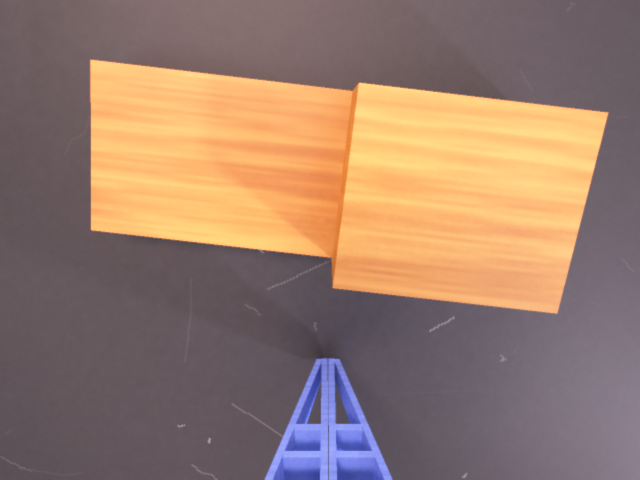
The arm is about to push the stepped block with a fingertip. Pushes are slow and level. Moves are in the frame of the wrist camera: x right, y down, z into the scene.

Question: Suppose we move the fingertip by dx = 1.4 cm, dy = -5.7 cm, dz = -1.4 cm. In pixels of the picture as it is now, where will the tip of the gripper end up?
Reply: [384, 162]

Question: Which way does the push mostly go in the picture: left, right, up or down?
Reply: up

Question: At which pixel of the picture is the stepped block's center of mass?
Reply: [360, 179]

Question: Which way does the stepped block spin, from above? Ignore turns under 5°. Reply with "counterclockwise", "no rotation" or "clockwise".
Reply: counterclockwise
